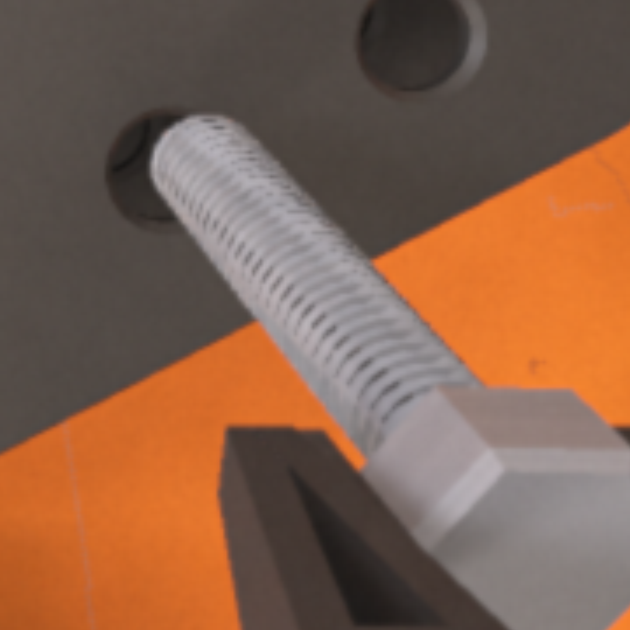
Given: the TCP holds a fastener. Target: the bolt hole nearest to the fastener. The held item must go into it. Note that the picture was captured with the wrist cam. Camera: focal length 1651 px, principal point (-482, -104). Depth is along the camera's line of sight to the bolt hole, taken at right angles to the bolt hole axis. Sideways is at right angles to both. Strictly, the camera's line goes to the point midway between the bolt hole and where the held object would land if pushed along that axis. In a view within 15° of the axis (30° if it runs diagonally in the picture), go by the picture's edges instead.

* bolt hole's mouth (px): (170, 170)
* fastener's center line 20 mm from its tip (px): (321, 301)
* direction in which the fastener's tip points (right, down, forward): [0.01, -0.30, 0.95]
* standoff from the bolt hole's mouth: 0.0040 m
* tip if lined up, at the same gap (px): (191, 184)
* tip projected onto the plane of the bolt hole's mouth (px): (180, 147)
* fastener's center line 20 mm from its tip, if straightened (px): (330, 236)
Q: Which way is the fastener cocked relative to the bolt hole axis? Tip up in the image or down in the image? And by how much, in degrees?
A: 11 degrees up
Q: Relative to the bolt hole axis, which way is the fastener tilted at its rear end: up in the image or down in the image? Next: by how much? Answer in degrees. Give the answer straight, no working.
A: 11 degrees down
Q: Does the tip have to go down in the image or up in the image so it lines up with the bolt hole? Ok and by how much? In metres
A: 0.0020 m down
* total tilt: 13 degrees
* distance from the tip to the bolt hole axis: 0.0020 m
